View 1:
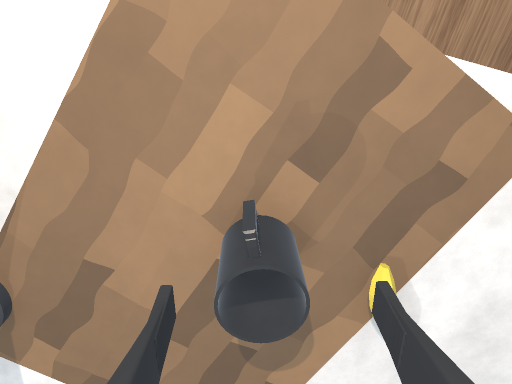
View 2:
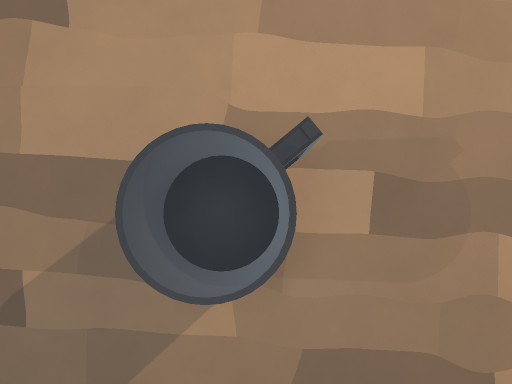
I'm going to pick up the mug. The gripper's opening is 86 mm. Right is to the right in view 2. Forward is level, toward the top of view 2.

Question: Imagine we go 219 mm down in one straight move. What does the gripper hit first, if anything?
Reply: Nothing
